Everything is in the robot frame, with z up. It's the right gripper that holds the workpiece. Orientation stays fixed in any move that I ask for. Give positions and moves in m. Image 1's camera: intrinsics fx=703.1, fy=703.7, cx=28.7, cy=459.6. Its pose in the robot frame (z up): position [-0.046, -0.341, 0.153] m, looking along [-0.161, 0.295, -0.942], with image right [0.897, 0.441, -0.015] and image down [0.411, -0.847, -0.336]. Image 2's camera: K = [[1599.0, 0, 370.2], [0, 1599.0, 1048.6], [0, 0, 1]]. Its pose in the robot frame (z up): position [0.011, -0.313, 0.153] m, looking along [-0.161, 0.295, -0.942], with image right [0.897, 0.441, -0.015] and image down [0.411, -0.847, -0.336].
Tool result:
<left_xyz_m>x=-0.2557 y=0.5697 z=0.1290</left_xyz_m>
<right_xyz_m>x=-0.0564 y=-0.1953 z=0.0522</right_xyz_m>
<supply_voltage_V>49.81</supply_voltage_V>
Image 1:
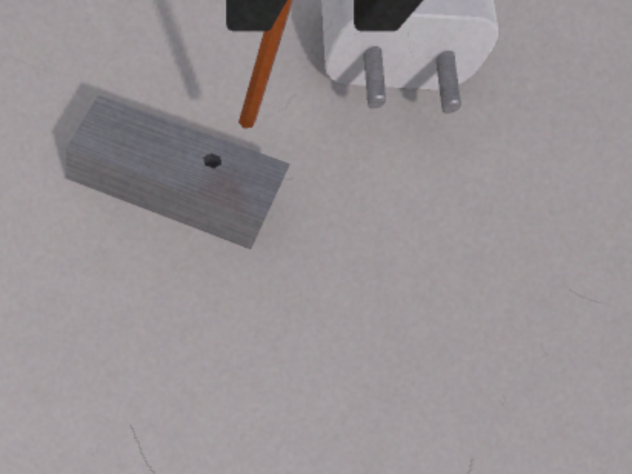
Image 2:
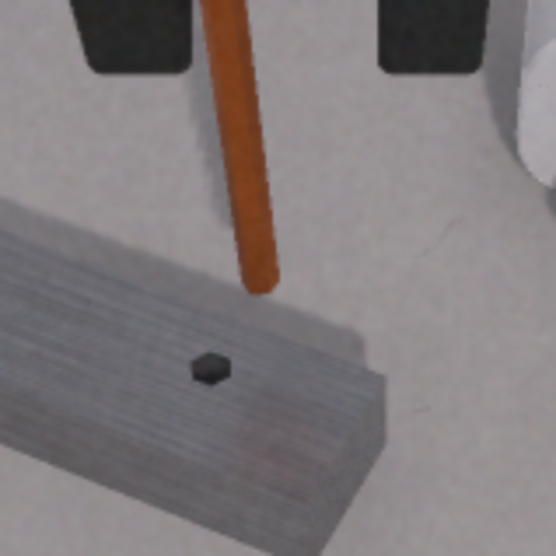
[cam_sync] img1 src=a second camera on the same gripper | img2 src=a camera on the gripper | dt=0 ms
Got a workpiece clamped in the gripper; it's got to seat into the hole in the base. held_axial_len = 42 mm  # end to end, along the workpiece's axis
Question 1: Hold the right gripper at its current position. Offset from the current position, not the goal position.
x=0.0000 y=0.0000 z=0.0000

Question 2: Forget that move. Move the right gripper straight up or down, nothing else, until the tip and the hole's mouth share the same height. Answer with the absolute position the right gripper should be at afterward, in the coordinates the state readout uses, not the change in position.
x=-0.0564 y=-0.1953 z=0.0428
